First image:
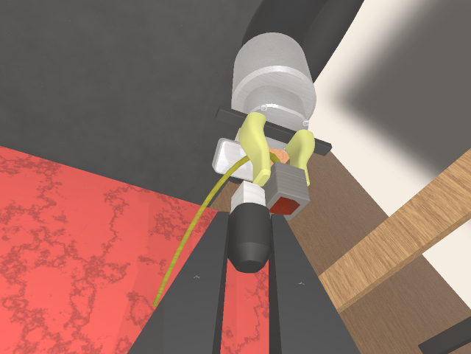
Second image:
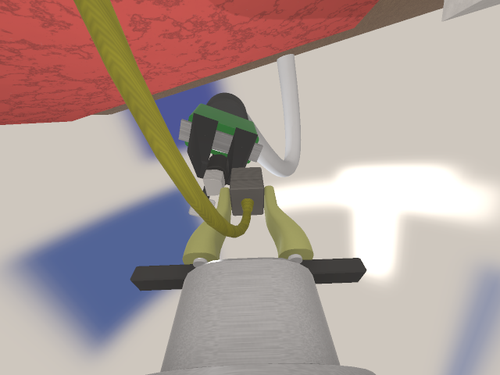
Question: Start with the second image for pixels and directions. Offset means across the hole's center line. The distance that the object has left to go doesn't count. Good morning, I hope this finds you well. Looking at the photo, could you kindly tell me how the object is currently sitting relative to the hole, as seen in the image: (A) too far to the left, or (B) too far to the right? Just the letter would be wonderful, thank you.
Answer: A

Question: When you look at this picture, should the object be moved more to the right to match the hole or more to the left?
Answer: right

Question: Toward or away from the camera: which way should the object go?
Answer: Toward the camera

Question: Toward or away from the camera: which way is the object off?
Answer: Away from the camera
